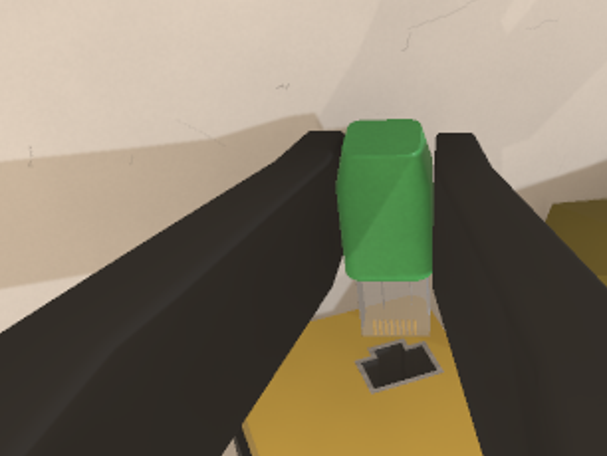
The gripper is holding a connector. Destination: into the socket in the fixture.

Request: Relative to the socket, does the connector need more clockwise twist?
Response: No.
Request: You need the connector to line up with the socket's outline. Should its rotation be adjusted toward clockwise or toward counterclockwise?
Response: It should be adjusted toward counterclockwise.
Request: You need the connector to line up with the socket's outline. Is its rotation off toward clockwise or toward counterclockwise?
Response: It's off toward clockwise.
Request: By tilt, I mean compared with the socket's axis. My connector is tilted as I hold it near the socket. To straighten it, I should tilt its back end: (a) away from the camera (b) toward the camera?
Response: b
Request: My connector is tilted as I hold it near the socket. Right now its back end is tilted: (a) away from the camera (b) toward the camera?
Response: a
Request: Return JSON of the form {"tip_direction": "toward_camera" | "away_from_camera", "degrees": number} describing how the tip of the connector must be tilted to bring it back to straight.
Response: {"tip_direction": "away_from_camera", "degrees": 2}
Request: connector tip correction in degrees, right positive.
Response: -2
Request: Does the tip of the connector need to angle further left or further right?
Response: Further left
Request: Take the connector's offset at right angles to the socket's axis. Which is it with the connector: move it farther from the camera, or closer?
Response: Move it closer to the camera, 3 mm.
